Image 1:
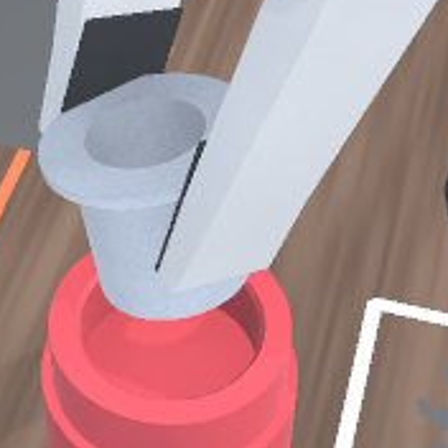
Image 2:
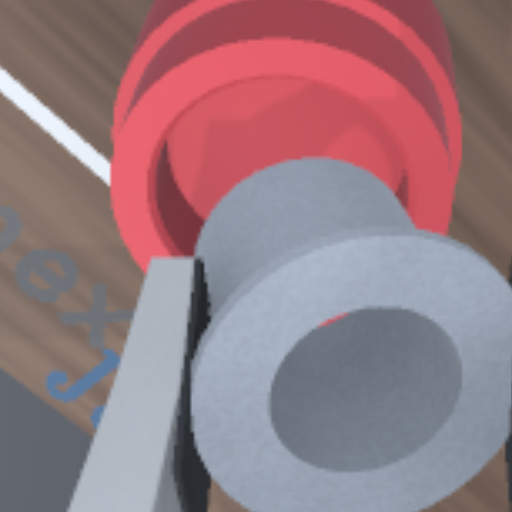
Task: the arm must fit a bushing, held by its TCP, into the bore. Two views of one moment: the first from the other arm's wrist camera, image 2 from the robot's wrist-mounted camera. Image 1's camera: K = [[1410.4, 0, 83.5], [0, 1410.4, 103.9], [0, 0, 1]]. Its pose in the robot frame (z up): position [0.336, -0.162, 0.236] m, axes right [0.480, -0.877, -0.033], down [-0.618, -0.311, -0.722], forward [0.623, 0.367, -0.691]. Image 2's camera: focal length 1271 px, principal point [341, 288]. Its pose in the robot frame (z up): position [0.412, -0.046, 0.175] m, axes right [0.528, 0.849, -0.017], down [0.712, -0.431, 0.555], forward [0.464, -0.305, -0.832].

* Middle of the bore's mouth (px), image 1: [169, 320]
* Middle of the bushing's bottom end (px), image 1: [175, 268]
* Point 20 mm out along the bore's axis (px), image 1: [170, 246]
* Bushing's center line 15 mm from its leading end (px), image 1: [160, 199]
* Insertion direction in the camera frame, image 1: [0.03, 0.72, 0.69]
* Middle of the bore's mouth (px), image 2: [281, 198]
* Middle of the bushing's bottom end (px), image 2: [304, 259]
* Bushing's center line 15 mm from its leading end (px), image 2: [334, 322]
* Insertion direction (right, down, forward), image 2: [0.02, -0.55, 0.83]
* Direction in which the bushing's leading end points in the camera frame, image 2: [-0.25, -0.49, 0.83]
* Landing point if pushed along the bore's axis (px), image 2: [307, 220]
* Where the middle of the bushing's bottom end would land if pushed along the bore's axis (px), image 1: [175, 301]
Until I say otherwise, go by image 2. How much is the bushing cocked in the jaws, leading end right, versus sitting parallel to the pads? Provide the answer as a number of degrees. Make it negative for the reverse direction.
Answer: -15
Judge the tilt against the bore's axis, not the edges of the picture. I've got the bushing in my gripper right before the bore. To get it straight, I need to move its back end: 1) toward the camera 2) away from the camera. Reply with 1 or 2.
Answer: 2
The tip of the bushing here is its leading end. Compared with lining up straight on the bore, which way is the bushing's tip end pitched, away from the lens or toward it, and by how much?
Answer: Away from the lens, 5°
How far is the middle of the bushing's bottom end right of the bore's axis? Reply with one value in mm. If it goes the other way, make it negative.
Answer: +3.5
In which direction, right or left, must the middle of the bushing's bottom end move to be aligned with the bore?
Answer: Left
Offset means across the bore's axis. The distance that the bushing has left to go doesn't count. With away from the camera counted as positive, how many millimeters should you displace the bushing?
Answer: -2.8 mm
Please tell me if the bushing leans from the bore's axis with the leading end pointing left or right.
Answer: Left
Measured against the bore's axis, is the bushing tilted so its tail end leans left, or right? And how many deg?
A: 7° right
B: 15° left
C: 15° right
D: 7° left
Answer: C
